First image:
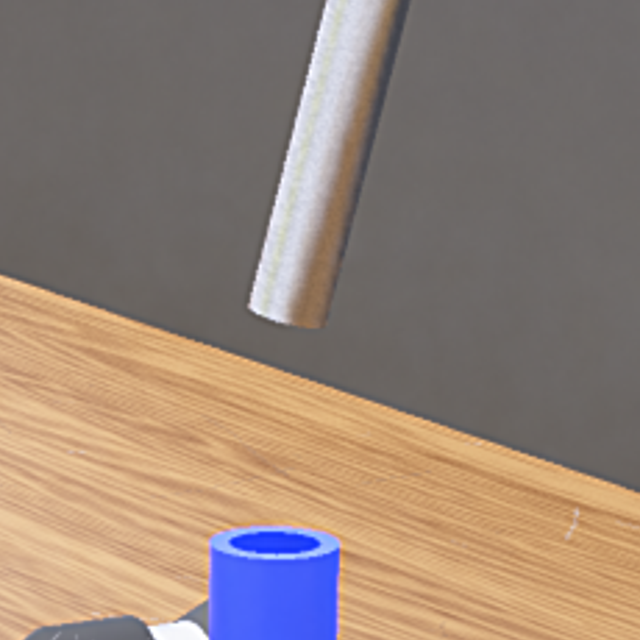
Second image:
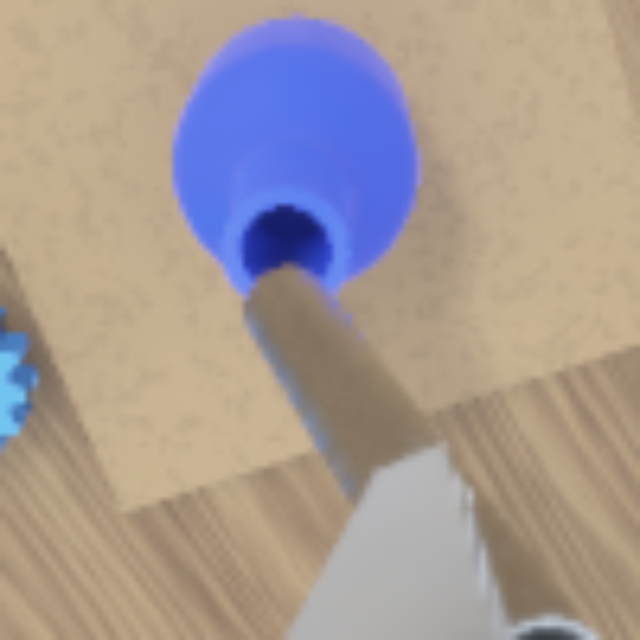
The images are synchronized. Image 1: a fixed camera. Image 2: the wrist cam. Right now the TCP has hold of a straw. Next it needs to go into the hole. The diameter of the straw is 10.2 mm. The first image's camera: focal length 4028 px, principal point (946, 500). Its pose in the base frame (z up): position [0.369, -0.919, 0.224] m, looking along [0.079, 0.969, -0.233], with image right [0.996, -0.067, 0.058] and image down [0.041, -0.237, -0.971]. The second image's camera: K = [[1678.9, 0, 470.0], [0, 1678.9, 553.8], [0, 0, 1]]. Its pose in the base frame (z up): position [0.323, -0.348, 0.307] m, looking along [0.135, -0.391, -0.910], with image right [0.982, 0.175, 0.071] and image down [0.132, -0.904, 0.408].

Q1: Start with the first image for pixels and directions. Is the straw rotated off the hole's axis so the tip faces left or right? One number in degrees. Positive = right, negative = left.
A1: -13
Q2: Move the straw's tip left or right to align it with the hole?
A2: Left
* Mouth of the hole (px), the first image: (274, 542)
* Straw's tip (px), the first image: (287, 315)
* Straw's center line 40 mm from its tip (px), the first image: (364, 18)
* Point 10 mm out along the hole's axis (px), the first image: (276, 468)
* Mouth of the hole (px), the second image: (286, 251)
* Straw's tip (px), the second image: (288, 310)
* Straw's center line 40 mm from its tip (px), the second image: (371, 435)
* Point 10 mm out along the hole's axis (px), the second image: (283, 270)
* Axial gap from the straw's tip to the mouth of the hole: 30 mm
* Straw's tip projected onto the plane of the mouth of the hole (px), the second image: (294, 246)
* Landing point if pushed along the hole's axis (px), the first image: (283, 541)
